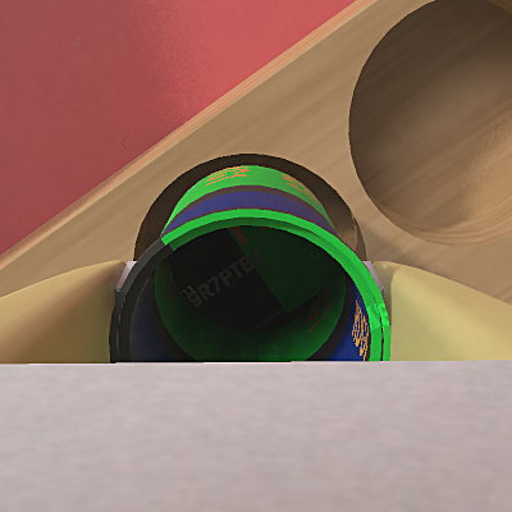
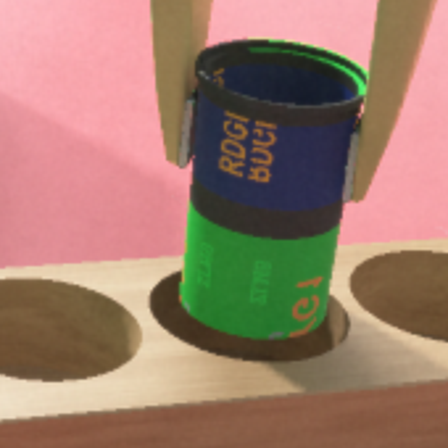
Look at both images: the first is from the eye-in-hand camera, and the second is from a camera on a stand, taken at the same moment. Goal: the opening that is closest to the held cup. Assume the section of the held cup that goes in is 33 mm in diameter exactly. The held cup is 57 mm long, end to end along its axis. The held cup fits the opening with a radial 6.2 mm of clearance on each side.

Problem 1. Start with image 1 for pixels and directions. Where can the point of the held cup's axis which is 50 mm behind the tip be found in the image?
(251, 335)

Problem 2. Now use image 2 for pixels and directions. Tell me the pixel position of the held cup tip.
(252, 302)

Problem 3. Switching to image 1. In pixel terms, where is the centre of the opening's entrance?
(251, 273)

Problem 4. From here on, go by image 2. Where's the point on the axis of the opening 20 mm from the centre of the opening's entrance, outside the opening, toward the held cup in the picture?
(259, 231)

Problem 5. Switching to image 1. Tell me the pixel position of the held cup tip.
(250, 253)

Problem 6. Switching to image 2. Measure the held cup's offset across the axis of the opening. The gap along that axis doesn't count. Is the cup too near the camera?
No

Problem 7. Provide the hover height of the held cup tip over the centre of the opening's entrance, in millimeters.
0.1 mm

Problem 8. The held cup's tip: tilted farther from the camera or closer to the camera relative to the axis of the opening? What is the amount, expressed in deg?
0°

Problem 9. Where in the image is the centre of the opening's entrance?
(249, 311)

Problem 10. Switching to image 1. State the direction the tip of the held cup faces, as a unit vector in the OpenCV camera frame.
[-0.07, -0.39, 0.92]

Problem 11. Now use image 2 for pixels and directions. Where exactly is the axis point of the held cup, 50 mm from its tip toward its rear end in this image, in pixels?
(279, 99)

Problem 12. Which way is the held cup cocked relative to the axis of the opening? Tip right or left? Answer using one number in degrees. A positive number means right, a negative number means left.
0

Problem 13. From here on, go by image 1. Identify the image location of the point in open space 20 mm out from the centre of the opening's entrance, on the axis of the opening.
(251, 302)

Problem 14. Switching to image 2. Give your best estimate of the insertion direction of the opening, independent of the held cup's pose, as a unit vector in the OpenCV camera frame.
[-0.09, 0.93, 0.36]

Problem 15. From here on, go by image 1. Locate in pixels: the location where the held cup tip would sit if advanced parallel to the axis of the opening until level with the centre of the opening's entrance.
(250, 253)

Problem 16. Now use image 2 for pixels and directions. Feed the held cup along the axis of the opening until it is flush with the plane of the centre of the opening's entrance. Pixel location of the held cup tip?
(252, 303)
